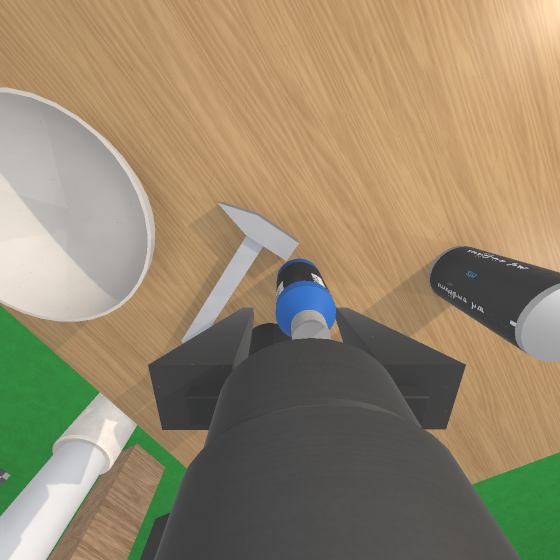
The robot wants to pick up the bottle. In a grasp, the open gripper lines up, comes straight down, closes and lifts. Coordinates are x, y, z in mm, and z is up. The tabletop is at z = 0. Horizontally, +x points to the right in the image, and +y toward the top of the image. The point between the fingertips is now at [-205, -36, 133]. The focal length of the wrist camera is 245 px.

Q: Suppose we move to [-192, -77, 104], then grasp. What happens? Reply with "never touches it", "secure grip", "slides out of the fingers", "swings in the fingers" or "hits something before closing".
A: slides out of the fingers
